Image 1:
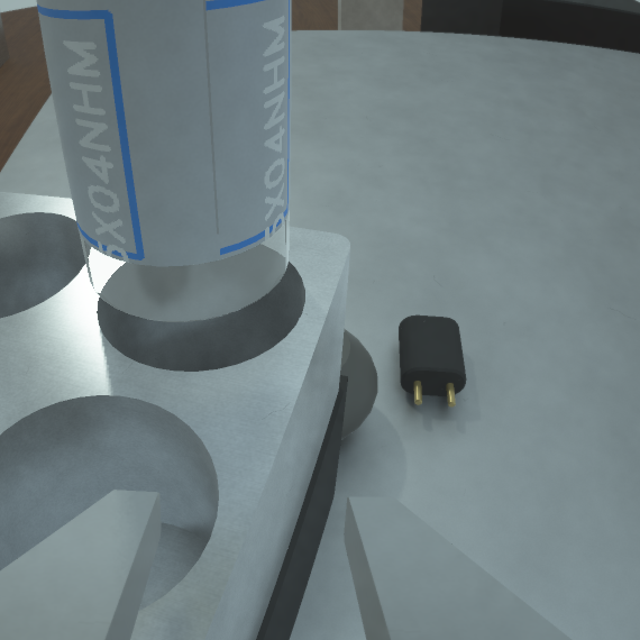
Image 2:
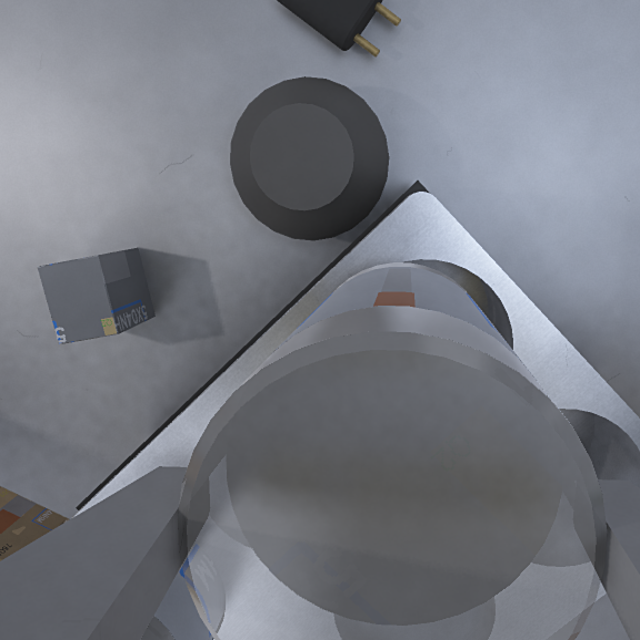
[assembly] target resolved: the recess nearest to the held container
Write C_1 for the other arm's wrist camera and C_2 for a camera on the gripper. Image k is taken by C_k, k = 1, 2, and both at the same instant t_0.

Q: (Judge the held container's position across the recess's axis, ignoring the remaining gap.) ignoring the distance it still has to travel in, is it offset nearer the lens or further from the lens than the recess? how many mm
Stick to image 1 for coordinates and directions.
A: further from the lens, 8.1 mm
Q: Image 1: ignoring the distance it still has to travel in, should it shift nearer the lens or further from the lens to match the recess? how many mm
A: nearer the lens, 8.1 mm
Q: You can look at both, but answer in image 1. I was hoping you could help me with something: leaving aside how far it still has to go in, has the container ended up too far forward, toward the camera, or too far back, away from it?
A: back
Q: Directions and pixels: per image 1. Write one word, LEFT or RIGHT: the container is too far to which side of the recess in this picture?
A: LEFT
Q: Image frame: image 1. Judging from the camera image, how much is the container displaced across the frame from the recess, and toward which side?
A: 2.2 mm toward the left
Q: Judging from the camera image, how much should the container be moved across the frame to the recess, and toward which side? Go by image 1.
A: 2.2 mm toward the right
